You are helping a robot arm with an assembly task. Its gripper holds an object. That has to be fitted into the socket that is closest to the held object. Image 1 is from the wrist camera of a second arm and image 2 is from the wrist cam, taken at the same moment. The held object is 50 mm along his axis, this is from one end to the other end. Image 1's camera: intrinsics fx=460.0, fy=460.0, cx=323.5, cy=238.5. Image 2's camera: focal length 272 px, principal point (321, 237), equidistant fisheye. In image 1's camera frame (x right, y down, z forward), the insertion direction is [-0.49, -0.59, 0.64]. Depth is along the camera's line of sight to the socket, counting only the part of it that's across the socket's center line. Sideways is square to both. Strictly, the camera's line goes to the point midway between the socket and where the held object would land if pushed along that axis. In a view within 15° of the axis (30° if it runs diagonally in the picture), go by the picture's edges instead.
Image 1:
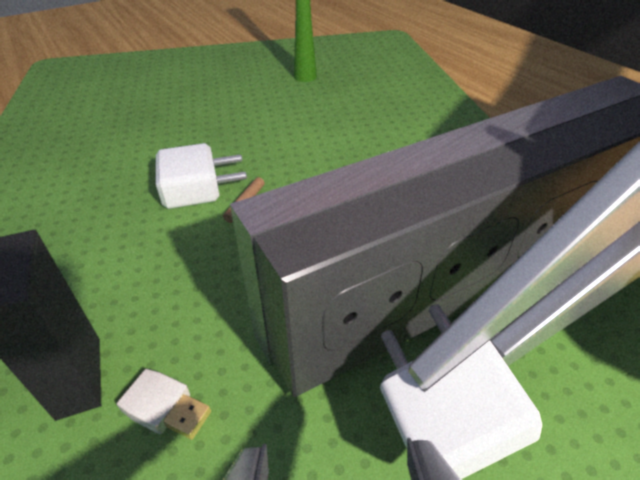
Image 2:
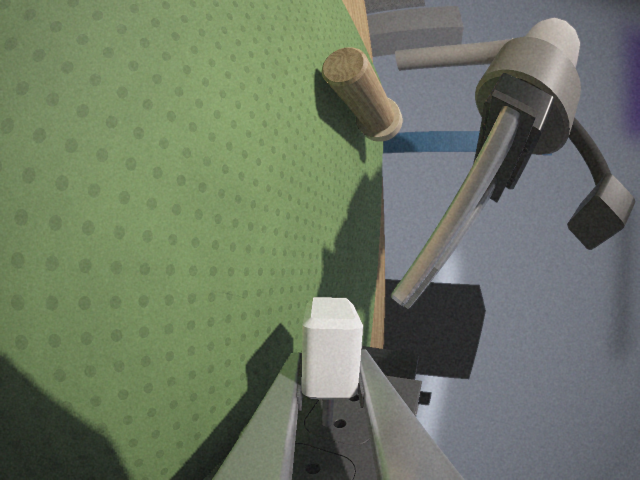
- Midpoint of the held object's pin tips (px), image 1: (409, 320)
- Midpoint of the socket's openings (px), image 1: (373, 307)
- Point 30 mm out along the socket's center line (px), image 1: (428, 374)
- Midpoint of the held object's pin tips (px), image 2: (326, 411)
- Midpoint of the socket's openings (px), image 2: (347, 409)
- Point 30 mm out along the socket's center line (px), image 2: (347, 362)
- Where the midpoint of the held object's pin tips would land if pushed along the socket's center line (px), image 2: (327, 422)
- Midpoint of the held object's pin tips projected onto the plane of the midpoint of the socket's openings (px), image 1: (396, 305)
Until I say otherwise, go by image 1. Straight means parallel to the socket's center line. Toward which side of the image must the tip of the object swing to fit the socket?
Left
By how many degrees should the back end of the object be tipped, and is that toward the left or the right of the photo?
10°, toward the right.
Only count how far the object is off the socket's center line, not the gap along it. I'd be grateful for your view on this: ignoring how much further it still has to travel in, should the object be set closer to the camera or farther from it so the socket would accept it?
closer
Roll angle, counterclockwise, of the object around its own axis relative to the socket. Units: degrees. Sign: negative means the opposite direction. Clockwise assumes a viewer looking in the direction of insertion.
25
